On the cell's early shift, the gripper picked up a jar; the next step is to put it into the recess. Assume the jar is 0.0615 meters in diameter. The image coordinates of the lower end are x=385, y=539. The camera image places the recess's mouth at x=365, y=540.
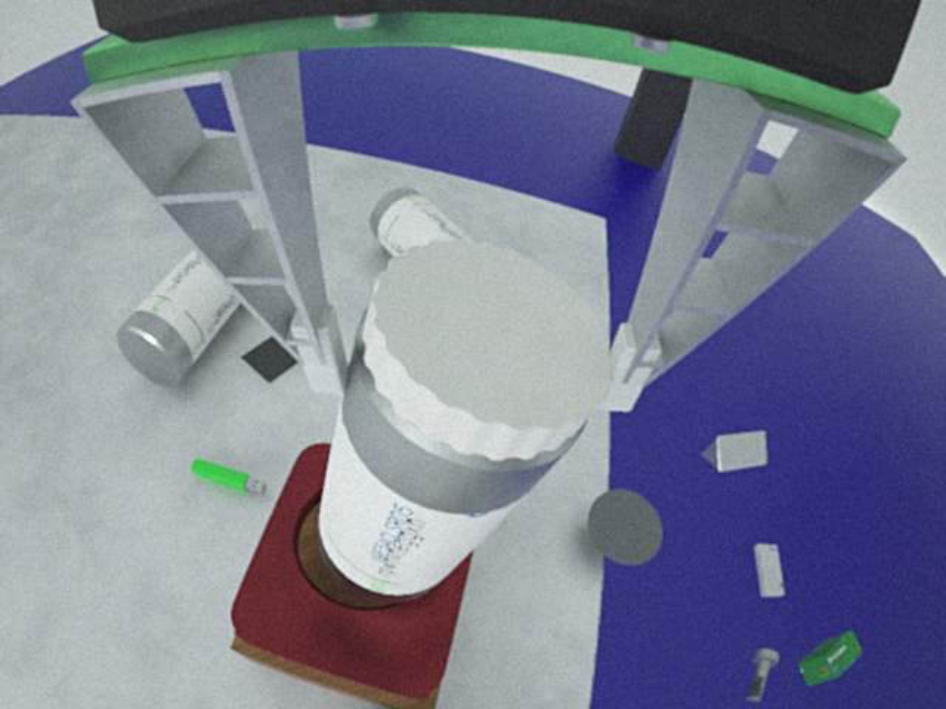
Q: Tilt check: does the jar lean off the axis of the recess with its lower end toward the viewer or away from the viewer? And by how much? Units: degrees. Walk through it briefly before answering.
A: Lower end at x=385, y=539
50 mm back along its center line: x=409, y=494
If it were straight, that would be at x=391, y=491
The difference has a component of 0.3 px toward the viewer
At about 2.43 px/mm, that's 0.3 / 2.43 = 0.1 mm
Its tail end leans asin(0.1 / 50) = 0° that way
Final answer: 0°
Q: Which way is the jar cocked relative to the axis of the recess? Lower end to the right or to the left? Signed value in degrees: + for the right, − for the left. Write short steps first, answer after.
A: Lower end at x=385, y=539
50 mm back along its center line: x=409, y=494
If it were straight, that would be at x=391, y=491
The difference has a component of 17.7 px to the right
At about 2.73 px/mm, that's 17.7 / 2.73 = 6.5 mm
Its tail end leans asin(6.5 / 50) = 7° that way, so its lower end points to the left
Final answer: -7
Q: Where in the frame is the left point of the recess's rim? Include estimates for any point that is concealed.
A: x=297, y=532
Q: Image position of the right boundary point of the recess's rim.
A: x=434, y=546
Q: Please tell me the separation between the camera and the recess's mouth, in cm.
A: 23.6 cm
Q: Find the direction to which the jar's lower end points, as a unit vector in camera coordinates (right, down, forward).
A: [-0.31, 0.63, 0.71]
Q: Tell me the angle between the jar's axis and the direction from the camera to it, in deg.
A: 22°
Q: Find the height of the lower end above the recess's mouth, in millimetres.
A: 3.9 mm
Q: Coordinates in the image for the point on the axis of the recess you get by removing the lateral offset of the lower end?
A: x=365, y=537
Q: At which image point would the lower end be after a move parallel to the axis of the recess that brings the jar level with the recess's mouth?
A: x=384, y=541
